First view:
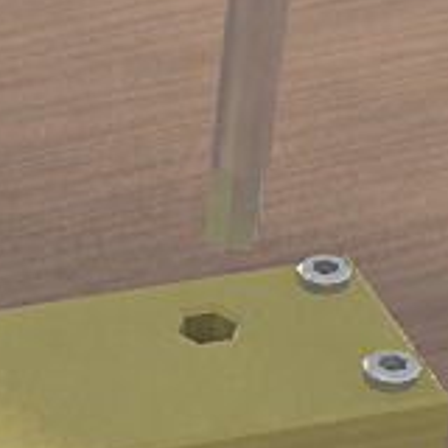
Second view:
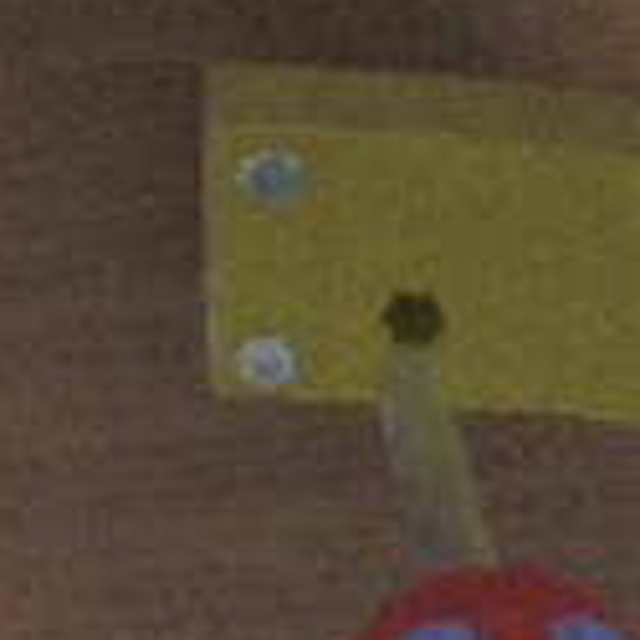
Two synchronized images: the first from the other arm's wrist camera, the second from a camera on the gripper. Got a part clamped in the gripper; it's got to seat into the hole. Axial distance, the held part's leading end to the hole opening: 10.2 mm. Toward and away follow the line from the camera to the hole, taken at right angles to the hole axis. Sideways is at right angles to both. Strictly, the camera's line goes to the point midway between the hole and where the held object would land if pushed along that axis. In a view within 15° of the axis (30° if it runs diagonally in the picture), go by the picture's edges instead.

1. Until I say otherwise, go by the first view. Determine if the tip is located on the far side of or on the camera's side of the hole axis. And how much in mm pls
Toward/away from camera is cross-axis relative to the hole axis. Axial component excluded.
2.9 mm to the far side
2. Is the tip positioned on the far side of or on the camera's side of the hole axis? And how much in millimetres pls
2.9 mm to the far side
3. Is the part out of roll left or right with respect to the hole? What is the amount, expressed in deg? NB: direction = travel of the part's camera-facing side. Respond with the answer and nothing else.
0 deg
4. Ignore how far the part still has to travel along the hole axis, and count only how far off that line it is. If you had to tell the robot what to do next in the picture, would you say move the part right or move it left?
I'd say move it left.
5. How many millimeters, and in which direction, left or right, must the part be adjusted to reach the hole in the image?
2.0 mm, left
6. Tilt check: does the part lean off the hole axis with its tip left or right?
left
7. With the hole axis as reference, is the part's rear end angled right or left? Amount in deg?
2 deg right
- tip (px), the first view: (231,238)
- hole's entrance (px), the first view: (207,323)
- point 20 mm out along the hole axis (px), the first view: (218,175)
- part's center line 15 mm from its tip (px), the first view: (244,122)
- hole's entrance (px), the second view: (415,322)
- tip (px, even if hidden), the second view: (402,371)
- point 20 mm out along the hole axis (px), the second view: (447,393)
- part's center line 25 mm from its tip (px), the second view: (433,477)
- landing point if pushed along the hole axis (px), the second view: (388,336)
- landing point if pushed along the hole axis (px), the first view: (225,311)
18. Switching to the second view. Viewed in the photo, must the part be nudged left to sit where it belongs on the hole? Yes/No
No
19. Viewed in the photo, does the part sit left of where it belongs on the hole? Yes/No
Yes
